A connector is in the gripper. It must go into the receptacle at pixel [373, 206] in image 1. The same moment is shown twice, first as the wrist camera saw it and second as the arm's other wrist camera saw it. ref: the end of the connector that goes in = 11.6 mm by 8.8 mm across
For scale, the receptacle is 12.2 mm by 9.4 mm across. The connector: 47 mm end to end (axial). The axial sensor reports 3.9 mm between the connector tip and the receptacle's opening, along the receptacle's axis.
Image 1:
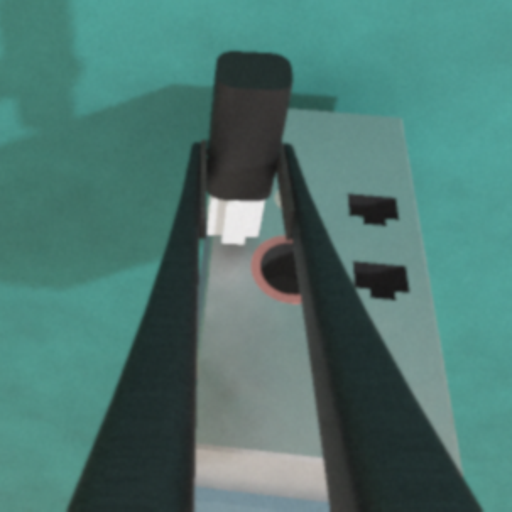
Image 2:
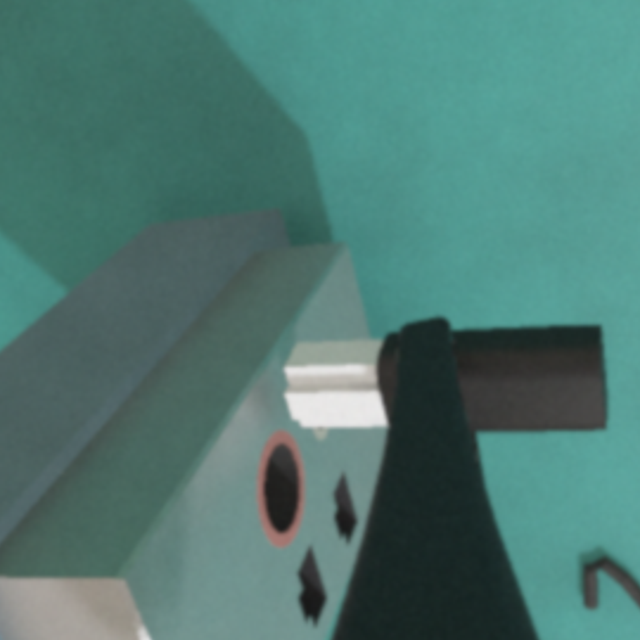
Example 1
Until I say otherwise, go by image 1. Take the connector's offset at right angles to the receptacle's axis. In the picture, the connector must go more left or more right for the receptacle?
More right

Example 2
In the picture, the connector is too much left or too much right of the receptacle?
Too much left

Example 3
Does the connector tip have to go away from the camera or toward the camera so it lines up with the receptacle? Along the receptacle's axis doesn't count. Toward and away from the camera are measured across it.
Away

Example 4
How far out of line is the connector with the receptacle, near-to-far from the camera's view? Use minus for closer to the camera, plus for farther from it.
-18.0 mm

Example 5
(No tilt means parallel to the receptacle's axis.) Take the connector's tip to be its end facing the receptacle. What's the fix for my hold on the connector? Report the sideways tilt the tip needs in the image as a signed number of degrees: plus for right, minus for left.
2°

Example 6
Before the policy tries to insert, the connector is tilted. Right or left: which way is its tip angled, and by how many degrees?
Left, 2 degrees
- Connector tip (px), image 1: (232, 224)
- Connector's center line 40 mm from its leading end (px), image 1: (250, 98)
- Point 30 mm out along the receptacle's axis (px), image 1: (399, 119)
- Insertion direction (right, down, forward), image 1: [-0.02, 0.74, 0.68]
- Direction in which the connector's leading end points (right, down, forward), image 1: [-0.06, 0.74, 0.67]
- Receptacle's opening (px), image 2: (345, 508)
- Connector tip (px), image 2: (298, 384)
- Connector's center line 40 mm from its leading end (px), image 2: (553, 378)
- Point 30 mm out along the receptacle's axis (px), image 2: (505, 505)
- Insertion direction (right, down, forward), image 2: [-0.95, 0.08, 0.31]
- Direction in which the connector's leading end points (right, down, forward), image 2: [-0.96, 0.05, 0.28]
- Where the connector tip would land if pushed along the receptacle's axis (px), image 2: (275, 386)
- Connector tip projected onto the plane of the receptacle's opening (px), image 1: (231, 234)
